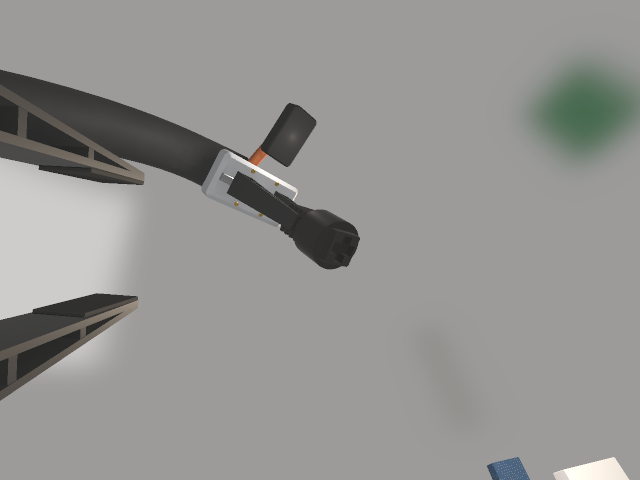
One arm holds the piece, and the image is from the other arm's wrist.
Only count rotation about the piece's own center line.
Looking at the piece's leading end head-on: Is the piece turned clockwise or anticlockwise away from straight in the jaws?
Anticlockwise
